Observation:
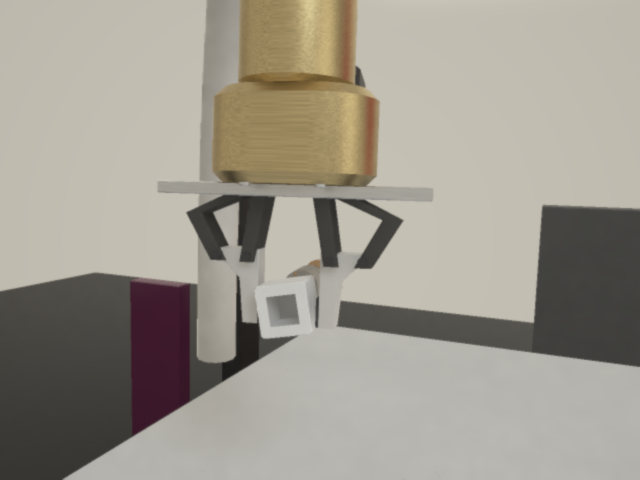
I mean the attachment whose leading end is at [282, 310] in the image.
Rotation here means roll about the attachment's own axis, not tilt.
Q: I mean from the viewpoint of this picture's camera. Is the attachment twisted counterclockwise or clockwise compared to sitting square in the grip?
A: Counterclockwise
